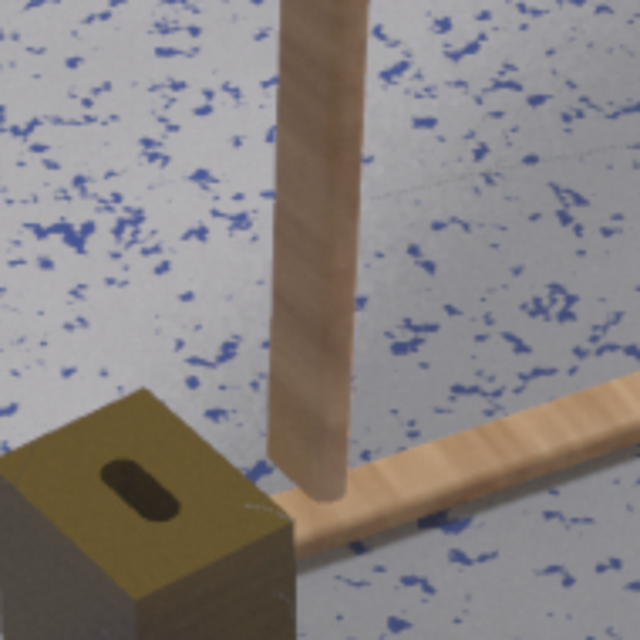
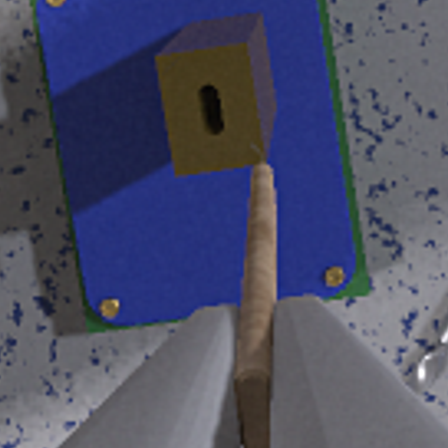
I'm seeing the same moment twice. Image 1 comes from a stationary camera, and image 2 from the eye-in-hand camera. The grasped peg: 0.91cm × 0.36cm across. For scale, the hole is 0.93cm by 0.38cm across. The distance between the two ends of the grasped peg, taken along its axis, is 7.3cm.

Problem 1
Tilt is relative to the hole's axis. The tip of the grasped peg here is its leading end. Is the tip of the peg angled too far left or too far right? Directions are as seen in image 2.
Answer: Too far left
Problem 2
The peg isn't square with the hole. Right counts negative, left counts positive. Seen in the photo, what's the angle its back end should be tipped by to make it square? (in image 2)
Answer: 2°
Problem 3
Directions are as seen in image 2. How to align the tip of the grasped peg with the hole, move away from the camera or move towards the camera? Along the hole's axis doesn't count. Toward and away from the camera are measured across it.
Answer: Towards
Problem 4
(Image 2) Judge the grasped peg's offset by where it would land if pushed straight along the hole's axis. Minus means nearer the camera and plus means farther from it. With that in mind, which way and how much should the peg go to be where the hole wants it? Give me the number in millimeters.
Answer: -8.6 mm
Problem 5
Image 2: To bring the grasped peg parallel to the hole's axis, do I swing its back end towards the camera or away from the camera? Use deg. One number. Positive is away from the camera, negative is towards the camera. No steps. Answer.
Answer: 1
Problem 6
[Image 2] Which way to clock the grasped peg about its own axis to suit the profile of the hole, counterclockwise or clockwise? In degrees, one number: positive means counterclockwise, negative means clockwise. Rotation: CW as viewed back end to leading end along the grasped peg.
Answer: 2
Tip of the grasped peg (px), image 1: [306, 475]
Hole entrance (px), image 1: [140, 490]
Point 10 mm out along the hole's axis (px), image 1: [136, 400]
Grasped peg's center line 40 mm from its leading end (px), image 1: [321, 72]
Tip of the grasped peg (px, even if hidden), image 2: [263, 188]
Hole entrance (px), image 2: [210, 110]
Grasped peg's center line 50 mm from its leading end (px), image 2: [259, 313]
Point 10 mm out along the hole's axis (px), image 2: [204, 123]
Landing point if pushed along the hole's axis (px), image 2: [265, 176]
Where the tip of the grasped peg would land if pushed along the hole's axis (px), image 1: [306, 536]
